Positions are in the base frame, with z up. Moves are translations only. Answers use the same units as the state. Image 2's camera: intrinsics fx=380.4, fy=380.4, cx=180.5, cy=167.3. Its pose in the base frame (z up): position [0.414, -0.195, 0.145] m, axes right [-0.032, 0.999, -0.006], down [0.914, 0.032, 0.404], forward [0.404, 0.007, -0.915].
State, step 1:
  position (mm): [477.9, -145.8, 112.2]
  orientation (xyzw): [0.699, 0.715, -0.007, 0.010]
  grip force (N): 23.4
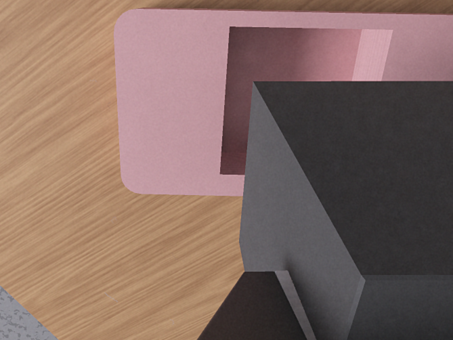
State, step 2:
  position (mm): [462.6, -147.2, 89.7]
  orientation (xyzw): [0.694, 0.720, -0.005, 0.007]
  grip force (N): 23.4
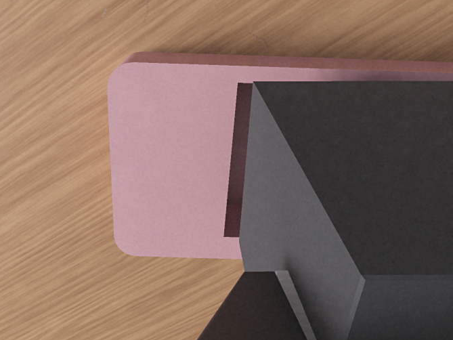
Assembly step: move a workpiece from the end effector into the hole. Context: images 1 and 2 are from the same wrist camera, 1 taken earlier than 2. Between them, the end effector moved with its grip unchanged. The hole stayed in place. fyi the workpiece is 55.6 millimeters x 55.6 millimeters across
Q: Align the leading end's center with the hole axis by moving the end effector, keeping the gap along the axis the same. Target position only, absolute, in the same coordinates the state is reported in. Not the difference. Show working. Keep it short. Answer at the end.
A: Now at [462.6, -147.2, 89.7]
Move by [5.1, -2.3, 0.0]
x: 462.6 + 5.1 = 467.7
y: -147.2 - 2.3 = -149.5
z: 89.7 + 0.0 = 89.7
Final answer: [467.7, -149.5, 89.7]
